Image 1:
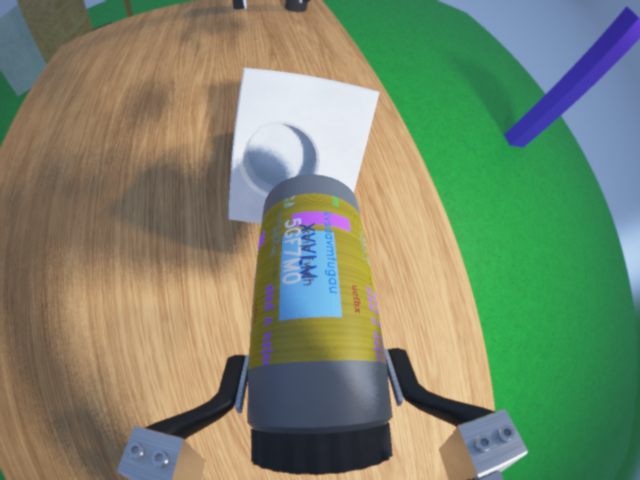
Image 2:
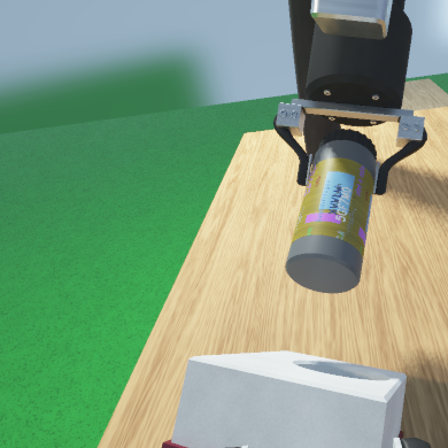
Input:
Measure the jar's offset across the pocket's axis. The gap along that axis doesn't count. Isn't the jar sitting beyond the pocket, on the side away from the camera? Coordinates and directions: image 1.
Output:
Yes

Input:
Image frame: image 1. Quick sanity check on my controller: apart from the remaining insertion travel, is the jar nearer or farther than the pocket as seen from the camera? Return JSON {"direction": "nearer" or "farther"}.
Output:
{"direction": "farther"}

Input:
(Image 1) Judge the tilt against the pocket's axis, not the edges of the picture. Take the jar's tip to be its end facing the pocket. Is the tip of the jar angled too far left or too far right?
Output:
Too far left

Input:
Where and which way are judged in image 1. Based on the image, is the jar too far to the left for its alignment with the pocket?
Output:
No

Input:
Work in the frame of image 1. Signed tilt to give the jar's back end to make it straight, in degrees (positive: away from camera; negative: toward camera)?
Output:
-20°
